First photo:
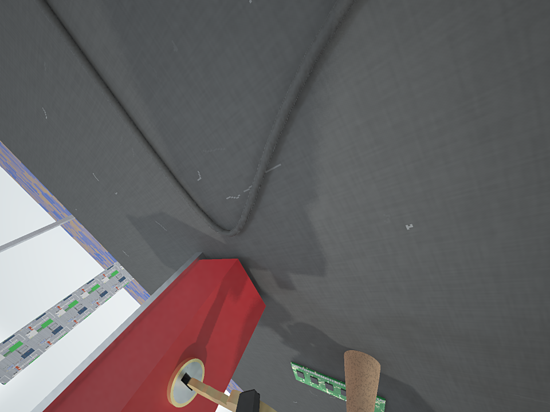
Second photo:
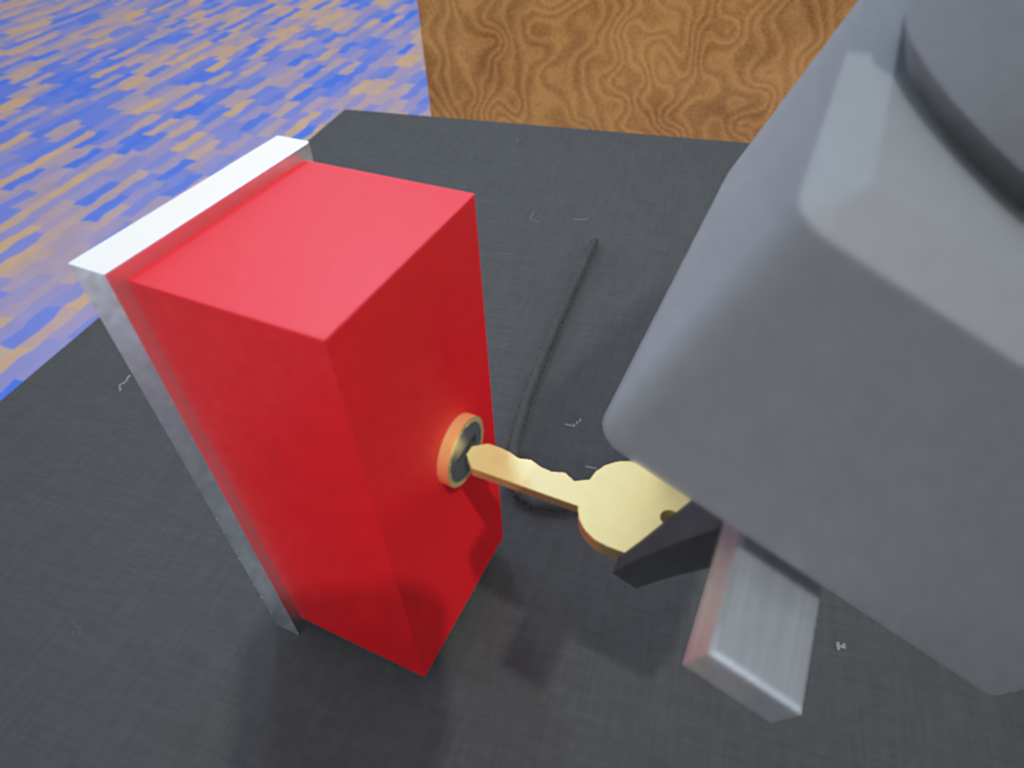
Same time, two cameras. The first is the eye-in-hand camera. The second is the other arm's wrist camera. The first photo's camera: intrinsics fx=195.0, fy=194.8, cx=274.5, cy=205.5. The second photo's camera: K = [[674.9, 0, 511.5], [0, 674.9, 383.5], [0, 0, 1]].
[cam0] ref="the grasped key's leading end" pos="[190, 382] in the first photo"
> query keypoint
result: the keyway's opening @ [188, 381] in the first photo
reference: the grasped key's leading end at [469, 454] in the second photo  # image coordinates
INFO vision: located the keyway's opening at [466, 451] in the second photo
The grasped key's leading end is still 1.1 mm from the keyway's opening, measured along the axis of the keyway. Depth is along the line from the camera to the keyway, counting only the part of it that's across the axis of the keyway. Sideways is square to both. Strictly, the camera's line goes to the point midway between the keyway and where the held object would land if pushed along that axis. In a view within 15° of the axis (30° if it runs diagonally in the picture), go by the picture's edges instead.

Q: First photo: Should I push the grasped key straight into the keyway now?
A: Yes. It's lined up and straight, so slide it straight in.

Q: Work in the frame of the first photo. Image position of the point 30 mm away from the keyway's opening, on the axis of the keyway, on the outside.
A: [236, 406]

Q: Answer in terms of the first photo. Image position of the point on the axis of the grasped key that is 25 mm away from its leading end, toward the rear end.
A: [229, 402]

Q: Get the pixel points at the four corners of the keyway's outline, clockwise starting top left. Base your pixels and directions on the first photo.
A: [185, 372], [196, 383], [191, 391], [180, 380]

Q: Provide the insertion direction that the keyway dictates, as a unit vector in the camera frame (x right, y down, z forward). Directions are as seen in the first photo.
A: [-0.84, 0.16, 0.52]

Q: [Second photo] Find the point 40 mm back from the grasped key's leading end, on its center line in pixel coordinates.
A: [637, 512]

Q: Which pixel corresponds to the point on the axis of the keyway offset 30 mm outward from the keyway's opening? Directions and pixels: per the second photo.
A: [588, 494]

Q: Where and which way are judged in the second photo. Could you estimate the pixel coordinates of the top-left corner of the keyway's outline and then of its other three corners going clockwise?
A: [475, 433], [476, 442], [457, 470], [455, 461]

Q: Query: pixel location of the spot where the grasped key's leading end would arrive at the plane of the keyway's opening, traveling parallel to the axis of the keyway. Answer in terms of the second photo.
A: [465, 452]

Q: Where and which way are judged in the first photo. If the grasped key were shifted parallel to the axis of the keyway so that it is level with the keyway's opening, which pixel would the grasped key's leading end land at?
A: [189, 382]
